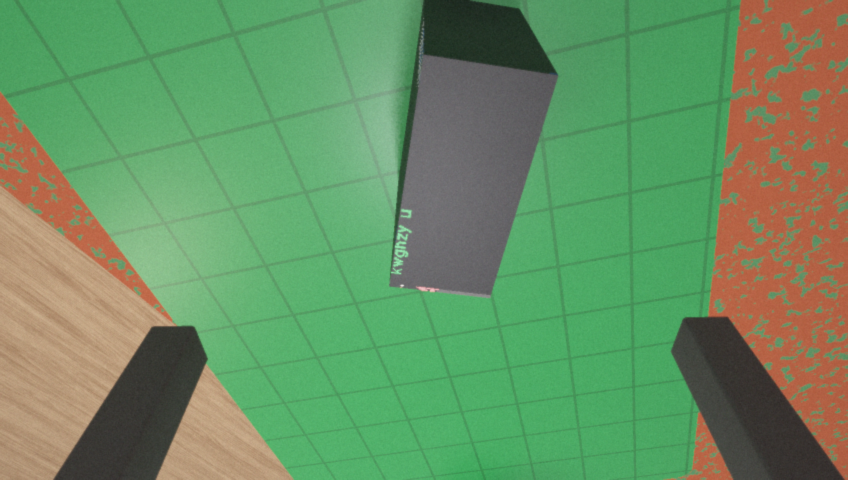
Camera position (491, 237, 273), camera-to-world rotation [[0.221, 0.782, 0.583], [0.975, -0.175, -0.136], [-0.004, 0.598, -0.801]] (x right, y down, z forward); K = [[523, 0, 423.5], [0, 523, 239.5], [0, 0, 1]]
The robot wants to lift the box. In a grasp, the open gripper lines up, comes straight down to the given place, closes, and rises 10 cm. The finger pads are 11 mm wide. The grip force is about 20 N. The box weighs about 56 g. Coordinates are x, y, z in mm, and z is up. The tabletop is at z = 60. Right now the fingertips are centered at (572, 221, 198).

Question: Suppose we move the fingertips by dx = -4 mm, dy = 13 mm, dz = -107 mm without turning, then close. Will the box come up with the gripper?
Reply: Yes

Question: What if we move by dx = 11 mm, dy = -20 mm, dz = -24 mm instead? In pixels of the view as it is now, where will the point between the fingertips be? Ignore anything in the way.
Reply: (369, 311)

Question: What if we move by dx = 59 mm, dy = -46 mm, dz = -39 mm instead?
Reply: (338, 387)

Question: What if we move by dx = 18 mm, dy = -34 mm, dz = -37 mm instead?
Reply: (333, 303)

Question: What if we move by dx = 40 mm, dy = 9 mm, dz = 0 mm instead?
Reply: (505, 440)
